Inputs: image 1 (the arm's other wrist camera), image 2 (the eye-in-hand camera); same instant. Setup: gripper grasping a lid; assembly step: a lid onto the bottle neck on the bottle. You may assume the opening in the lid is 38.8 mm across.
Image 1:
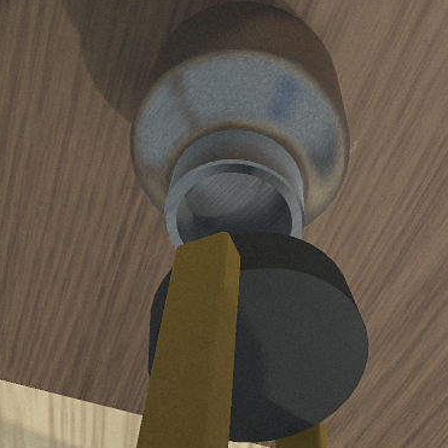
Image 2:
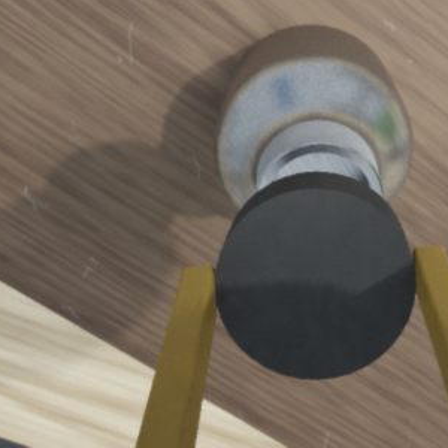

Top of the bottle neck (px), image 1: (234, 223)
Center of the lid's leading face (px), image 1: (252, 319)
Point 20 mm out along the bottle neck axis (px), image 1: (230, 270)
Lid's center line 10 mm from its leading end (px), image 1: (258, 350)
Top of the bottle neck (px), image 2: (320, 201)
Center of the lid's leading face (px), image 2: (316, 260)
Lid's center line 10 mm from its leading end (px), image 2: (315, 278)
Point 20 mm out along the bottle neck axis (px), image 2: (323, 236)
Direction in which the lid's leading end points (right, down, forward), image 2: [-0.03, -0.14, 0.99]
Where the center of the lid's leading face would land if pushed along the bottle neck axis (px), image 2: (310, 179)
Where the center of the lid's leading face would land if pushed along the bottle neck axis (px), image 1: (256, 208)
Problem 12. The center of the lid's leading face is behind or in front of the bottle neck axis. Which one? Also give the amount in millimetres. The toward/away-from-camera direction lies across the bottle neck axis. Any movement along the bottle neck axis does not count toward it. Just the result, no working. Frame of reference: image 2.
In front, 7.3 mm
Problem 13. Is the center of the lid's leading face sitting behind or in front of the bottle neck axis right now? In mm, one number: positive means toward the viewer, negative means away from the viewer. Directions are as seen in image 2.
7.3
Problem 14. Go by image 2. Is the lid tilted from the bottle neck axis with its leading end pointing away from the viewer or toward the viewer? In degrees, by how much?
Away, 9.2°
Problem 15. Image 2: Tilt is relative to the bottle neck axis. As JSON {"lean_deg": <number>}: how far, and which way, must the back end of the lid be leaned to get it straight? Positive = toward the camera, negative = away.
{"lean_deg": -9.2}
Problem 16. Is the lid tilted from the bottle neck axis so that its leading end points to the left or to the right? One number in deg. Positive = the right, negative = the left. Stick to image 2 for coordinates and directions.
2.4
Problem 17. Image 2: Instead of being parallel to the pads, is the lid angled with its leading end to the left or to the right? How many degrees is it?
Right, 2.6°
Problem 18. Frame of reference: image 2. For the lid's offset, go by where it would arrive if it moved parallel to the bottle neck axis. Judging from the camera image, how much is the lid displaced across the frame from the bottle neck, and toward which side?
2.2 mm toward the left
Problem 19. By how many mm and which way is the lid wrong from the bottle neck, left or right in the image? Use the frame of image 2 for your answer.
2.2 mm left
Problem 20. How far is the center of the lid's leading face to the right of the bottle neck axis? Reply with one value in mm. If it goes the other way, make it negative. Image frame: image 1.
5.6
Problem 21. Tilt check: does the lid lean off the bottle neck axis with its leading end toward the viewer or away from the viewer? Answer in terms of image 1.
Away
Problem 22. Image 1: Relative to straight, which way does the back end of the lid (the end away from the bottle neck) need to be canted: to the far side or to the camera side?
Far side
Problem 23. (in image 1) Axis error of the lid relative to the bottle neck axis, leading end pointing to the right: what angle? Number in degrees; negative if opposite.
-7.2
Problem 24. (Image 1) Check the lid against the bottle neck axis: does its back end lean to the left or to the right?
Right
